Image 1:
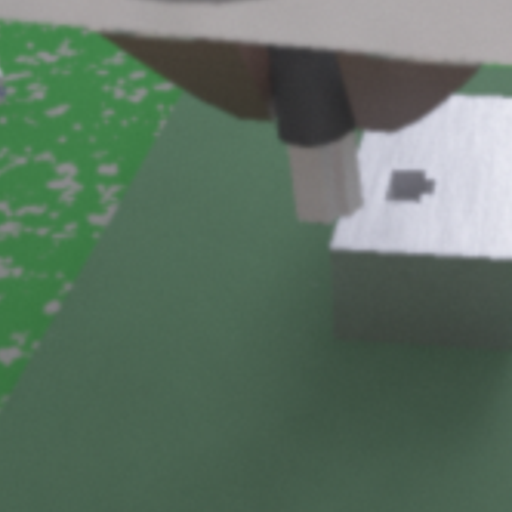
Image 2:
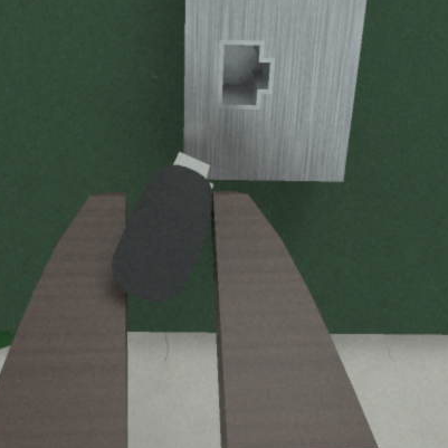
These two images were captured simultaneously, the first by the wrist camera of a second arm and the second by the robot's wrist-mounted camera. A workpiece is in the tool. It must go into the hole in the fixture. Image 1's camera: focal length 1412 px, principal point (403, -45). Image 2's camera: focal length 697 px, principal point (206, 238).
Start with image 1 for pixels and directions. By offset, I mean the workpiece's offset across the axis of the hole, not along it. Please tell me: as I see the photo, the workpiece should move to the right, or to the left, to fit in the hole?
To the right
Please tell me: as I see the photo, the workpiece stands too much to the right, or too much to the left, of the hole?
Too much to the left
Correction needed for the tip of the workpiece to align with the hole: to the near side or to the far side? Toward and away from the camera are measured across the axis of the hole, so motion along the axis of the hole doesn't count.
Far side
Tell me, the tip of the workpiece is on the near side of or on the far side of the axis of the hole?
Near side
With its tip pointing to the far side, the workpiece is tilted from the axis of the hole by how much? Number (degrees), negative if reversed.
-8
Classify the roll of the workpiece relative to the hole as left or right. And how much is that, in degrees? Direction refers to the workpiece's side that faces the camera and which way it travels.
22 degrees left
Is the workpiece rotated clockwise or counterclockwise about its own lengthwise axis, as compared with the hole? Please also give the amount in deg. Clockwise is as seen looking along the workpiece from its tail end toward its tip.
22 degrees clockwise
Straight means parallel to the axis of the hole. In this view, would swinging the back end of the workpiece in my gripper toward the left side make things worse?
Yes
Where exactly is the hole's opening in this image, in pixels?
(405, 185)
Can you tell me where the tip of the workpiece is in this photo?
(330, 209)
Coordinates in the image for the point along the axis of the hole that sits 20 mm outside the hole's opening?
(404, 93)
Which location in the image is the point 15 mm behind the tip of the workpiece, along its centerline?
(321, 130)
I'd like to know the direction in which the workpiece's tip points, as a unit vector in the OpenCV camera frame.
[0.10, 0.96, 0.25]
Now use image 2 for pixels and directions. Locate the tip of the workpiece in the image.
(183, 183)
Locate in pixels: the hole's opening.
(240, 75)
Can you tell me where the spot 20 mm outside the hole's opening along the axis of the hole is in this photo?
(247, 106)
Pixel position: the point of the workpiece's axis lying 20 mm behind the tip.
(170, 216)
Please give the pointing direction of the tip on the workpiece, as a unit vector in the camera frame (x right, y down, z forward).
[0.08, -0.36, 0.93]
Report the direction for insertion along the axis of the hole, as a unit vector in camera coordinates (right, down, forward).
[-0.02, -0.47, 0.88]
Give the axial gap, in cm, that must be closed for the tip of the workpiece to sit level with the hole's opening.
0.7 cm
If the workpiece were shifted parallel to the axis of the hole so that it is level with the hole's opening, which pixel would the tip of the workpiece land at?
(183, 170)
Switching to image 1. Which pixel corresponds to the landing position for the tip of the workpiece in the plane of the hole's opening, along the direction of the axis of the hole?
(332, 241)
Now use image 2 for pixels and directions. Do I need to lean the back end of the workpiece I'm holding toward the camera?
No.
